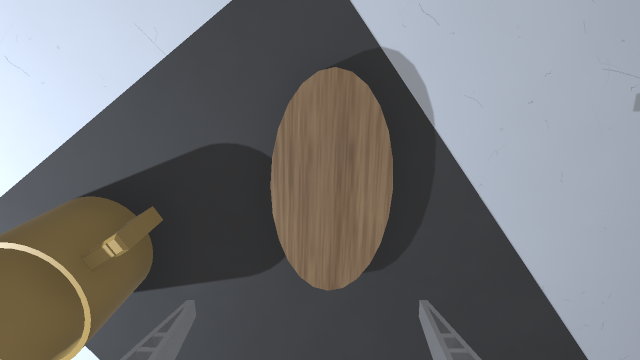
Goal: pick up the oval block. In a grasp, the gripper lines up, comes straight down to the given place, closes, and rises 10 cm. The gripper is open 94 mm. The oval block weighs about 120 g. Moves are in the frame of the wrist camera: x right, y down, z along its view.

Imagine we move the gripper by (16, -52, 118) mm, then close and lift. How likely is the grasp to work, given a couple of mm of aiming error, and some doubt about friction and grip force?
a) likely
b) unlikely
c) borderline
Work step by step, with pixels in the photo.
Open fingertips: (270, 182) and (399, 181)
Their height above the table: 4 mm
Way in: clear.
The fingers overlap it by 16 mm from their tips.
Width at the pads: 83 mm
Once gripped, the pads press on it head-on.
Weight: about 120 g
Center of mass: (331, 183), 2 mm horizontally from the middle of where it's gripped
The pads can hold that.
Answer: a

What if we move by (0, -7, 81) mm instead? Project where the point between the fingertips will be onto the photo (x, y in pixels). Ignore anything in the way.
(311, 253)

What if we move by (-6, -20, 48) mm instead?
(298, 242)

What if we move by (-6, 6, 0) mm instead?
(291, 322)

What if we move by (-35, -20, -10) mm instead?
(217, 265)

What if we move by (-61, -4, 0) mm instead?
(160, 298)

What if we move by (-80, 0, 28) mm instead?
(145, 289)
